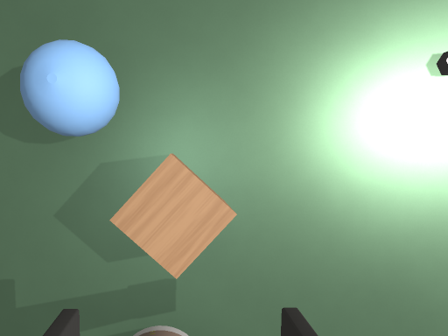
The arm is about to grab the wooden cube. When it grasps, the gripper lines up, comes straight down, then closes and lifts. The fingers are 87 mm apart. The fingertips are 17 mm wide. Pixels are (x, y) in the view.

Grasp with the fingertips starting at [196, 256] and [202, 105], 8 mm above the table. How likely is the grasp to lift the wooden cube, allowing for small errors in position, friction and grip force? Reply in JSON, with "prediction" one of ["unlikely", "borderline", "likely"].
{"prediction": "borderline"}
